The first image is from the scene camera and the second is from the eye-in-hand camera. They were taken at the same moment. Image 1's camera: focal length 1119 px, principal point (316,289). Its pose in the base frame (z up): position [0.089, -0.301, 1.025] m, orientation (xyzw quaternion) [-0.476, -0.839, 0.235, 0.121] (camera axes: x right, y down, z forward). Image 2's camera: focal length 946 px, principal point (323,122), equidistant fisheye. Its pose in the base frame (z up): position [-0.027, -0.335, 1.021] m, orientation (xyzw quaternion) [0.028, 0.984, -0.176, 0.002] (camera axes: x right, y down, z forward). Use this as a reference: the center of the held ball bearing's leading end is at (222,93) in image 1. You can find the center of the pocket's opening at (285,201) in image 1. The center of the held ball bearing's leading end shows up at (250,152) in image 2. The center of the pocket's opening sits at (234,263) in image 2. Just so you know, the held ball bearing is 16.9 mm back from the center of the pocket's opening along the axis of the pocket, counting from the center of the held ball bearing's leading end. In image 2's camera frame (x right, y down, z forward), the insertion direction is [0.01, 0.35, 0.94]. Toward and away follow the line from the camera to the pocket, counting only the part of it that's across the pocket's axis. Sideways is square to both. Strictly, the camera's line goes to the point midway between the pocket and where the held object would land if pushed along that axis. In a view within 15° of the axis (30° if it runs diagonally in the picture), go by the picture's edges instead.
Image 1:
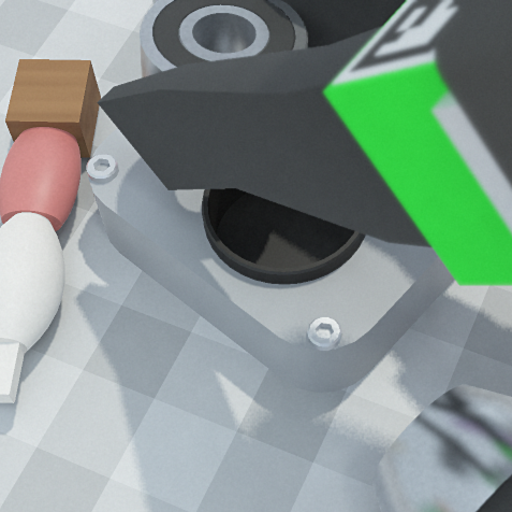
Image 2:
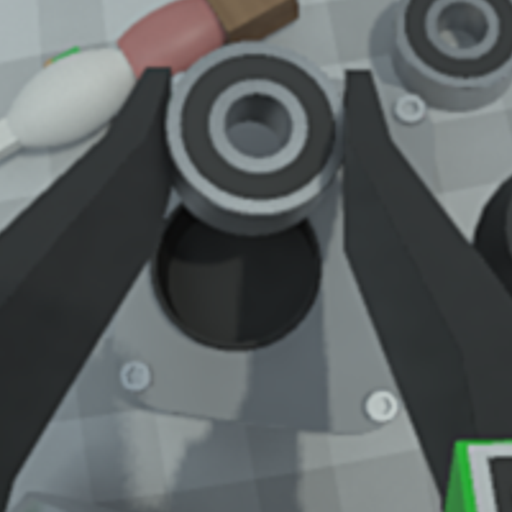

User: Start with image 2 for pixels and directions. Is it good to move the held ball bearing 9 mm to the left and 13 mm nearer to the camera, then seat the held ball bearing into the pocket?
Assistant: No. Tilt the held ball bearing's top 10° to the left and 4° further from the camera, pivoting on its lower end. Then make that move, and slide it straight in.
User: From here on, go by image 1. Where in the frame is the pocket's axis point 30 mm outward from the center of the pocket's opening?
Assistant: (277,96)
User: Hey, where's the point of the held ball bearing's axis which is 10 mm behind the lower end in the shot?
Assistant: (223,49)
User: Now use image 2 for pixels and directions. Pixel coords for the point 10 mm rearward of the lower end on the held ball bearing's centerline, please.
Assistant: (256,132)
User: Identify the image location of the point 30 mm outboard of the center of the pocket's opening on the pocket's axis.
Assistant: (214,223)
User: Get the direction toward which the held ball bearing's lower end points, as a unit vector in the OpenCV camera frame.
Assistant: [-0.17, 0.34, 0.93]
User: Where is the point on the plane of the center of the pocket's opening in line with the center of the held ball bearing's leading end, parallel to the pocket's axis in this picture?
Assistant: (258,181)
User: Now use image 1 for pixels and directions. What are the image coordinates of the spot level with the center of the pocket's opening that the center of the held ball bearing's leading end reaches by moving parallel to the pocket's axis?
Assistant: (231,151)
